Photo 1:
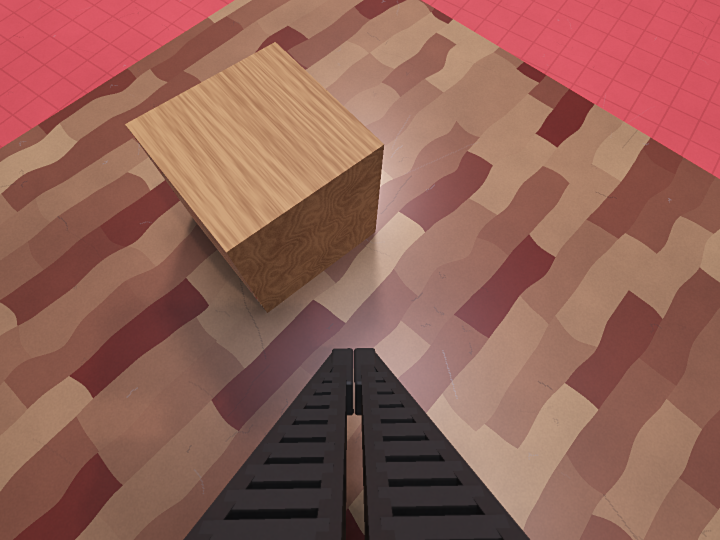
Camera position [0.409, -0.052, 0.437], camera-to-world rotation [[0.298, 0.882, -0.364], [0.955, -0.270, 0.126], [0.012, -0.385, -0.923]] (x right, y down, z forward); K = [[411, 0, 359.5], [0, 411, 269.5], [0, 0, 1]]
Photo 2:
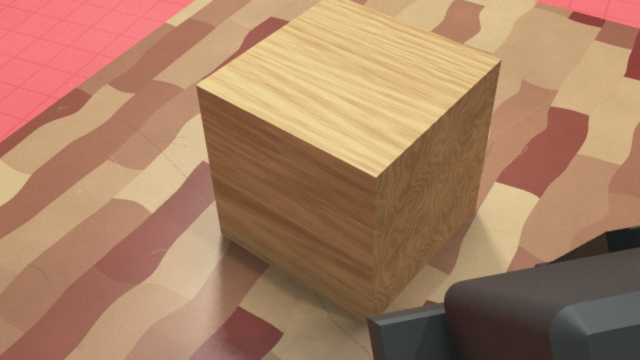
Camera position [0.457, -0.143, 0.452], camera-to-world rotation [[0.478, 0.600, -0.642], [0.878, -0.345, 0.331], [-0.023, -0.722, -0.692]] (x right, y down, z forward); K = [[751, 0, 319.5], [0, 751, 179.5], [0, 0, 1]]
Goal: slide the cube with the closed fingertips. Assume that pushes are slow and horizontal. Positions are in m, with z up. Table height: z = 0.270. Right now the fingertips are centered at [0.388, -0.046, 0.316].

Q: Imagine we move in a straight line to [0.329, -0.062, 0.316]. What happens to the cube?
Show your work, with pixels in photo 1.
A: The push goes from [353, 362] to [259, 206].
In photo 1, it goes mostly up.
The center of mass is at [271, 187]. Projected to the push's height, it's at [262, 160].
The push's line passes left of the center of mass.
Pushing up, left of the center of mass, turns it clockwise.
Answer: It slides, and turns clockwise by about 15° (seen from above).

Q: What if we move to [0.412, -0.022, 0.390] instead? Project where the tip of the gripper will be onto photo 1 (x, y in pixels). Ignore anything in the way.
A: [621, 387]
